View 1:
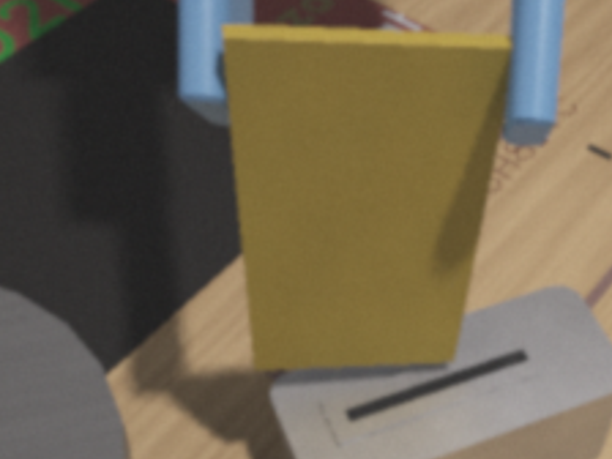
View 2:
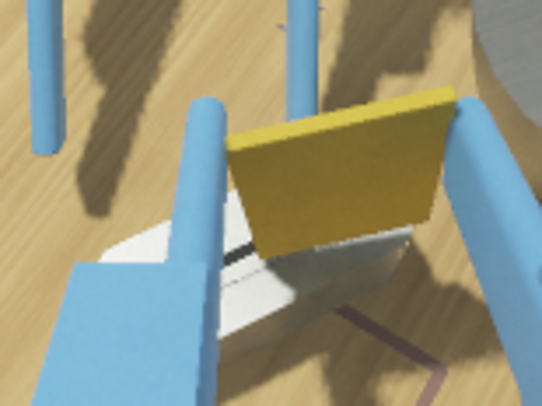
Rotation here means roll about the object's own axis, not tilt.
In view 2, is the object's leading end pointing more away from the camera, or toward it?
away
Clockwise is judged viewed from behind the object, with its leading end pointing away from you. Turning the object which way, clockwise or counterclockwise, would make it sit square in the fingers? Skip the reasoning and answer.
clockwise
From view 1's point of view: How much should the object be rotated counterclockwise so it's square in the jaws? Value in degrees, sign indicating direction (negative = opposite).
-12
